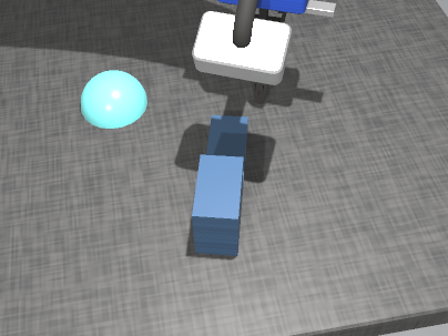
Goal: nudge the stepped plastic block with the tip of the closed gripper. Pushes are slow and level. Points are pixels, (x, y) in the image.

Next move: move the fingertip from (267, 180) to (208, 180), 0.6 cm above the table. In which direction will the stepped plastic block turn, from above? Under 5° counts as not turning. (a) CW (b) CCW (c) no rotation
b
